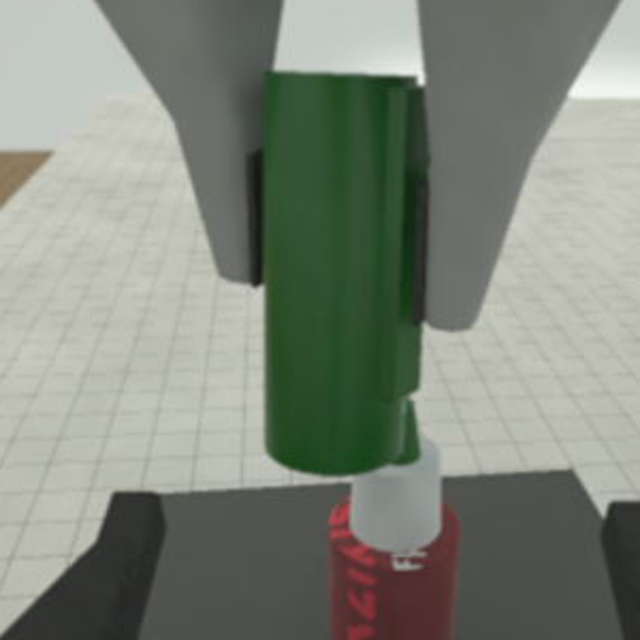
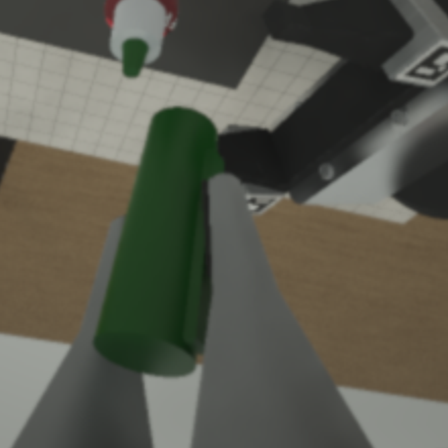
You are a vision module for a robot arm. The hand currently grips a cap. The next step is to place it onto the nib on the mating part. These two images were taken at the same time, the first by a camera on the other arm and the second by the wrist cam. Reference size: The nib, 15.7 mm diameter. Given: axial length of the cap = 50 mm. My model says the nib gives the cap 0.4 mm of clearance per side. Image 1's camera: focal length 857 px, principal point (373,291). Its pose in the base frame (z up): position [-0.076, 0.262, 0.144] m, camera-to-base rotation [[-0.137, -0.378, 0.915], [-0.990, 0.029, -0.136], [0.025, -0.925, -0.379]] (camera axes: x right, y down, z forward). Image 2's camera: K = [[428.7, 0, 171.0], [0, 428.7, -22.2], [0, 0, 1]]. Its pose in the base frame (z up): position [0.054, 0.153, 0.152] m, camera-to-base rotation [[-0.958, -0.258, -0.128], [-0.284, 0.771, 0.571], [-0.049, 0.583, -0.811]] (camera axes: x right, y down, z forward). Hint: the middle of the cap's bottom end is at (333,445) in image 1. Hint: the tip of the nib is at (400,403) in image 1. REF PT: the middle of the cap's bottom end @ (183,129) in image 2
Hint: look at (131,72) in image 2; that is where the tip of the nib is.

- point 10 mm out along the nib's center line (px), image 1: (402,347)
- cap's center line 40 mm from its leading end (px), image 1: (339,152)
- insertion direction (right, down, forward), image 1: [-0.02, 0.93, 0.38]
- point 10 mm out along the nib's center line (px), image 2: (126,103)
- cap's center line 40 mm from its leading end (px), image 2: (154,294)
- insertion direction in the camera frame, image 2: [0.05, -0.58, 0.81]
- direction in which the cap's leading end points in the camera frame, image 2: [0.17, -0.53, 0.83]
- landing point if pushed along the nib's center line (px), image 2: (183,115)
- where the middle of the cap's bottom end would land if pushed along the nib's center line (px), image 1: (333,473)

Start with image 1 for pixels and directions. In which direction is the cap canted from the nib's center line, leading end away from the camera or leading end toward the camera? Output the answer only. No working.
toward

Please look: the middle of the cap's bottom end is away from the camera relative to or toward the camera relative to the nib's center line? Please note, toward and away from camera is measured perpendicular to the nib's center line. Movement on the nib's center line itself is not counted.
toward
